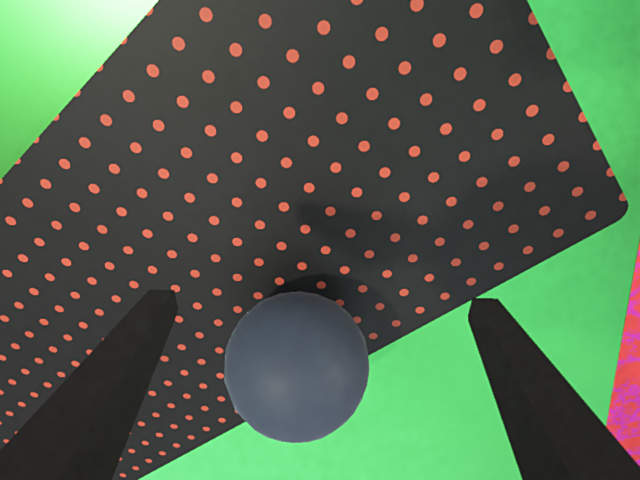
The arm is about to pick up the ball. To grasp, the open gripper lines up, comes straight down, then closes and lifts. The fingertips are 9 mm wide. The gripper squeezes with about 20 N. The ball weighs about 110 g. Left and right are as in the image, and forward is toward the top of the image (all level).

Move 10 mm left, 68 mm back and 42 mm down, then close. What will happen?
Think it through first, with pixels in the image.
Open fingertips: (208, 354) and (396, 359)
Their height above the table: 41 mm
Way in: clear.
The fingers overlap it by 28 mm from their tips.
Width at the pads: 66 mm
Once gripped, the pads press on it about 15° from head-on.
Weight: about 110 g
Center of mass: (297, 363), 12 mm horizontally from the middle of where it's gripped
The pads can hold that.
Answer: It's held firmly, and lifts cleanly.
